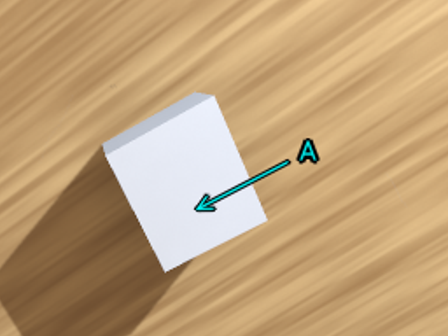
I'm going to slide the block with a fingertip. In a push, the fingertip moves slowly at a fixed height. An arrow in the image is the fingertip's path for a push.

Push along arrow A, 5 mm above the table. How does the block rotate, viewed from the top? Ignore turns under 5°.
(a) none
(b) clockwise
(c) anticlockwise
b
